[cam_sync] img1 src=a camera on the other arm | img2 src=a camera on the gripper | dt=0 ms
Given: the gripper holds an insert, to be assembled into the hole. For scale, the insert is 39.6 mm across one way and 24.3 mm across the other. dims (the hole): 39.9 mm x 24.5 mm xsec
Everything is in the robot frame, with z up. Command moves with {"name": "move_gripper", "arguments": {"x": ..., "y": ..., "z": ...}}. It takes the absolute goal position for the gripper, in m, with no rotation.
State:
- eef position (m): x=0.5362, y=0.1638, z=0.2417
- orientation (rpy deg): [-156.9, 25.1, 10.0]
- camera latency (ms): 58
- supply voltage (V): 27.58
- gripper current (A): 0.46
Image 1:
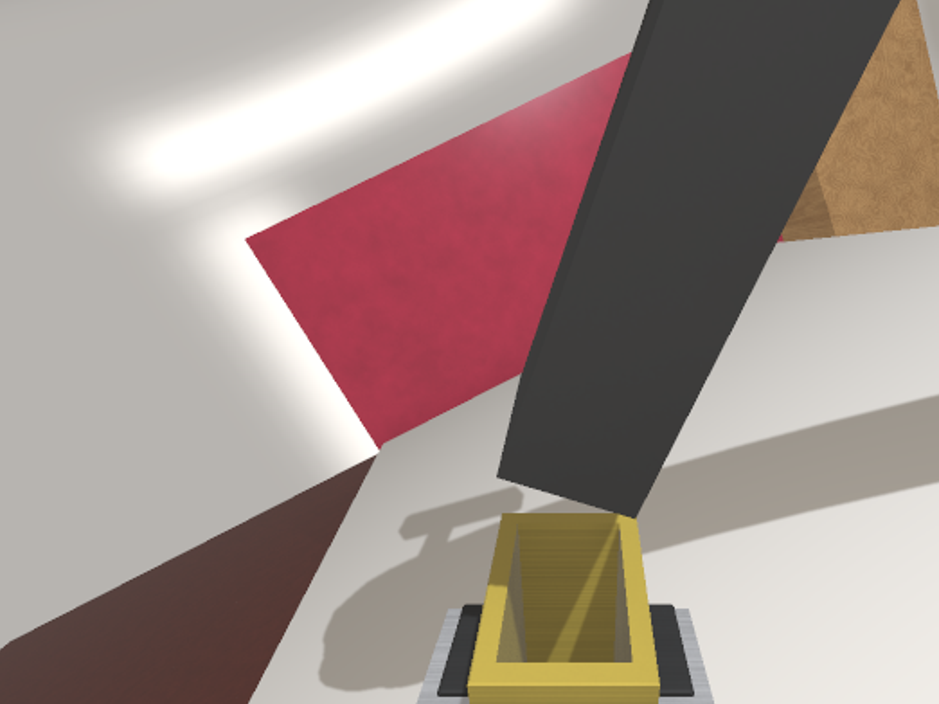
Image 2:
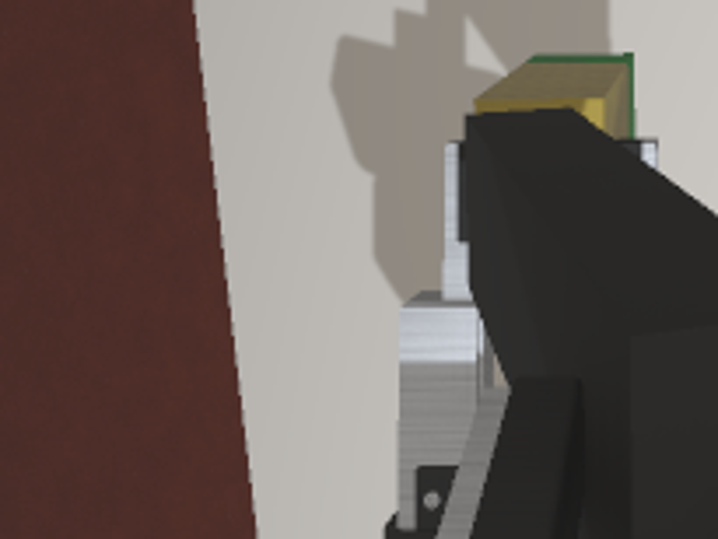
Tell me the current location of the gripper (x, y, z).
x=0.5362, y=0.1638, z=0.2417
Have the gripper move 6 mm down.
{"name": "move_gripper", "arguments": {"x": 0.5362, "y": 0.1638, "z": 0.2357}}
